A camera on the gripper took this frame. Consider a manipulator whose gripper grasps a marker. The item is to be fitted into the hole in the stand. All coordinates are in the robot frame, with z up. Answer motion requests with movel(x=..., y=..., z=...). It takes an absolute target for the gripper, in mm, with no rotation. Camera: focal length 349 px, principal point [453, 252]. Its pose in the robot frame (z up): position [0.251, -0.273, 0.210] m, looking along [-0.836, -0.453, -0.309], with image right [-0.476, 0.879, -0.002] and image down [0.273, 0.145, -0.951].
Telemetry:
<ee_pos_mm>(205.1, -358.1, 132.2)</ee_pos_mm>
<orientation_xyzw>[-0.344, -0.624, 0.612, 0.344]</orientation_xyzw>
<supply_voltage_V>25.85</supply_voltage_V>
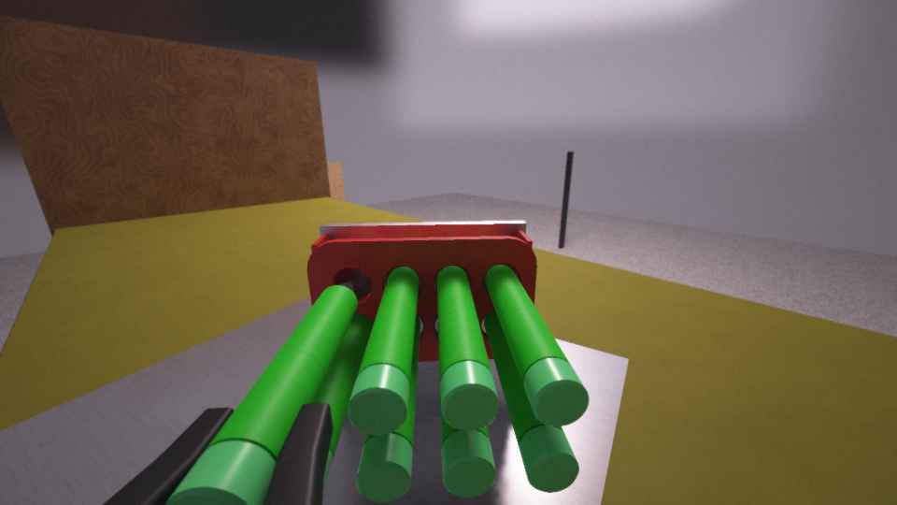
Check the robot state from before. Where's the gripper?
(205.1, -358.1, 132.2)
